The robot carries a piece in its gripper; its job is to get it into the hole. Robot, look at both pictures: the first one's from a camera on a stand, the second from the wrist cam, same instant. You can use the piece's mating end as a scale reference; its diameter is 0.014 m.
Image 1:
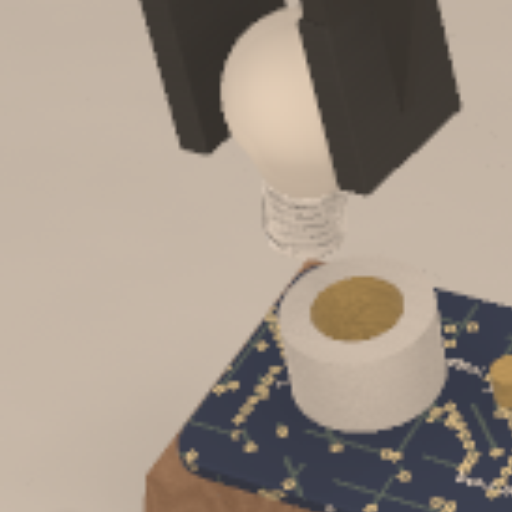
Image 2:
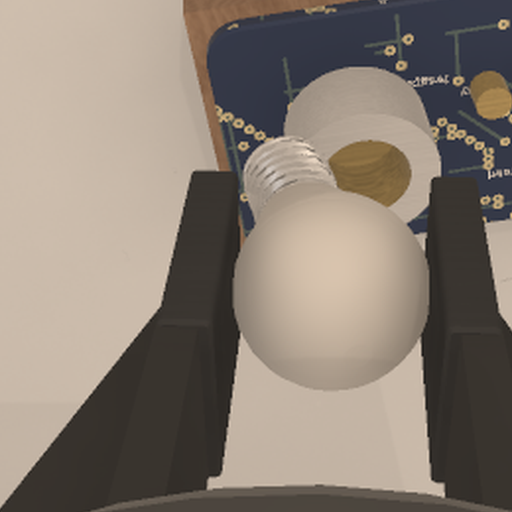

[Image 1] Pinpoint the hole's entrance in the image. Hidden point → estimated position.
[357, 308]

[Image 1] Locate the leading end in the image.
[304, 232]

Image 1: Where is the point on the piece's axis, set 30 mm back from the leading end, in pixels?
[306, 94]

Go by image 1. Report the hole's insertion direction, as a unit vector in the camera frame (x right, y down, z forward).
[0.14, 0.81, 0.57]

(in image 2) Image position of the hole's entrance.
[366, 177]

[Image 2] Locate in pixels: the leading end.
[284, 171]

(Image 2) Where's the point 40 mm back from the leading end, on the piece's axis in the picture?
[349, 335]

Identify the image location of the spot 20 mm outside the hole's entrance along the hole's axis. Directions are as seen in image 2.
[383, 254]

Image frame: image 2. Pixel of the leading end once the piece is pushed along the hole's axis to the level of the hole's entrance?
[281, 151]

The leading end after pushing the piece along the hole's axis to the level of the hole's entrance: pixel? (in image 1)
[309, 258]

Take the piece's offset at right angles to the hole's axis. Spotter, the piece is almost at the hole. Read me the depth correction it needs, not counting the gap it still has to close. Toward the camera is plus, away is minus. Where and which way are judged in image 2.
-8.4 mm

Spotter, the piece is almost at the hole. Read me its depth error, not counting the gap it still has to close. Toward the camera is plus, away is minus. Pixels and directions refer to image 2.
+8.4 mm

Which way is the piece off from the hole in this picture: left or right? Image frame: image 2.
left

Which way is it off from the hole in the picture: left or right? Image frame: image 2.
Left

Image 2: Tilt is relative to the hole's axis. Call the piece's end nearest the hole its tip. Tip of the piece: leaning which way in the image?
Left

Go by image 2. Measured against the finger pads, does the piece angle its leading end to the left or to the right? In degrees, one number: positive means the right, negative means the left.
-16
